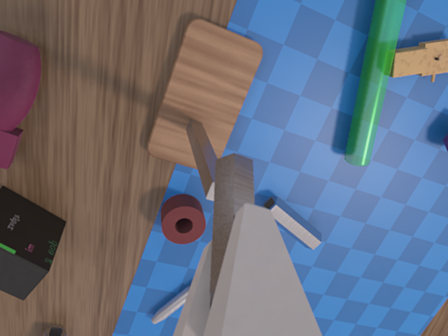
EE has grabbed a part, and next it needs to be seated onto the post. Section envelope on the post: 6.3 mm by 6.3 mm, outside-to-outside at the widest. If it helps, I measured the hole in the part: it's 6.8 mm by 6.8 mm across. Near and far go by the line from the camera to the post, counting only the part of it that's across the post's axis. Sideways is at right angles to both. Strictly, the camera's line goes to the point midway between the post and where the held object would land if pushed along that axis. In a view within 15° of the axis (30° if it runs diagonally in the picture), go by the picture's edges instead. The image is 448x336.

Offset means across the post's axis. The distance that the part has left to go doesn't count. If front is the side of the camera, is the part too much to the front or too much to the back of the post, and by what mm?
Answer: Too much to the front, 8.2 mm.
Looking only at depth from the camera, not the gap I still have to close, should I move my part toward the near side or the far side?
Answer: Toward the far side.
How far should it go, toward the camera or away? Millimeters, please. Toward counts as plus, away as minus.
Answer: -8.2 mm
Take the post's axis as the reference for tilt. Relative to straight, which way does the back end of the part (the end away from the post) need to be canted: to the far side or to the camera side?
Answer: Camera side
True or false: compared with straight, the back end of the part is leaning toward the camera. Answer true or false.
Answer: false
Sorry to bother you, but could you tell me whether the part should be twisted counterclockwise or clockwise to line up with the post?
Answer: Counterclockwise
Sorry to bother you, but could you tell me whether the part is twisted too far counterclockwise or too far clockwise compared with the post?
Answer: Clockwise
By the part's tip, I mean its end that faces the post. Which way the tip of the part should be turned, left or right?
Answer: It should be turned to the left.
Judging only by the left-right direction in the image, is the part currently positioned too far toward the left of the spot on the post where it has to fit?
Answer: No
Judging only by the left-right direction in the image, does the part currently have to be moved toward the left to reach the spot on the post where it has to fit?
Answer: Yes
